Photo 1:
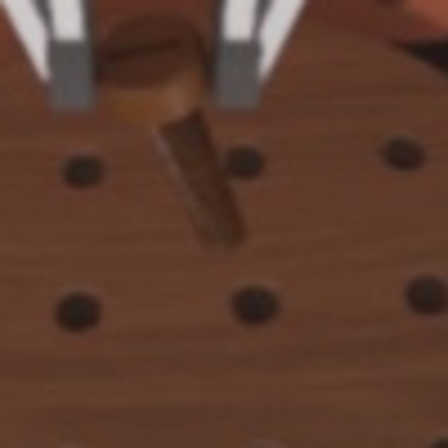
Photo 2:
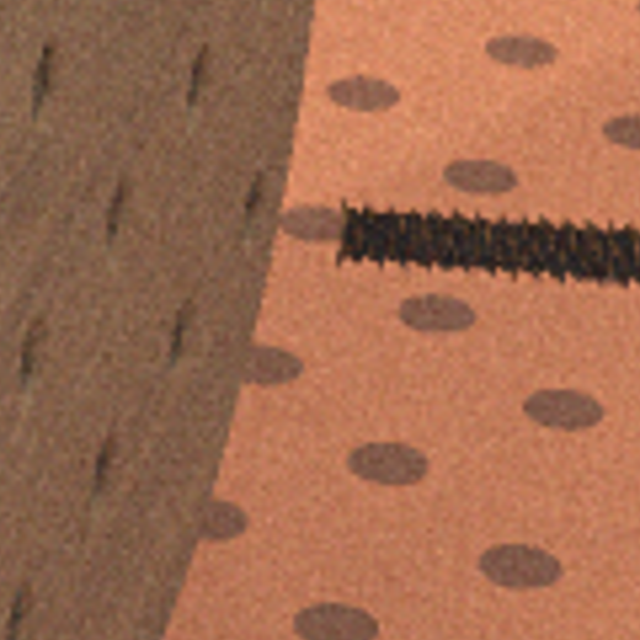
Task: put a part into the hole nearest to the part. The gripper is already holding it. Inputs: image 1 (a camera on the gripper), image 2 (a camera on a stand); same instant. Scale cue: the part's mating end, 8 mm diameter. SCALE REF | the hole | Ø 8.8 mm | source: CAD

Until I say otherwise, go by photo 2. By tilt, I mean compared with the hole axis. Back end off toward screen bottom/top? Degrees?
Toward screen top, 5.9°
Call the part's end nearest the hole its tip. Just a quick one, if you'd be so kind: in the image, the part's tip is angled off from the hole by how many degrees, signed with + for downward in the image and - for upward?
+5.9°
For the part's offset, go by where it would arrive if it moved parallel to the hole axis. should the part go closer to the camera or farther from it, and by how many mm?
closer to the camera, 5 mm
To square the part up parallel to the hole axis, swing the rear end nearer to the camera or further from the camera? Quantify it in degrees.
nearer, 10.2°
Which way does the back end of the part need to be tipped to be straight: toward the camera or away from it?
The back end needs to be tipped toward the camera.
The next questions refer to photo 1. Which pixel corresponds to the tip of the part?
(223, 236)
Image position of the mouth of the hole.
(254, 301)
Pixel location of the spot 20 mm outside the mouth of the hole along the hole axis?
(256, 243)
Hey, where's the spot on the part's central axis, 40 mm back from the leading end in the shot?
(159, 81)
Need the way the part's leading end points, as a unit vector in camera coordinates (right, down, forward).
[0.35, 0.58, 0.73]
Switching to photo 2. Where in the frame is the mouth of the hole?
(118, 220)
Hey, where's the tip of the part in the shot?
(338, 232)
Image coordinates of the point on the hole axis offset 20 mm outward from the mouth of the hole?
(295, 253)
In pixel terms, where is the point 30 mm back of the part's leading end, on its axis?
(612, 254)
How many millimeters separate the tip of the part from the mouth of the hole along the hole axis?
23 mm
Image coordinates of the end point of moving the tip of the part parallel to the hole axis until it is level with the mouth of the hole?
(132, 194)
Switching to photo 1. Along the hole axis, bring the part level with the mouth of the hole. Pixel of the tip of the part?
(225, 304)
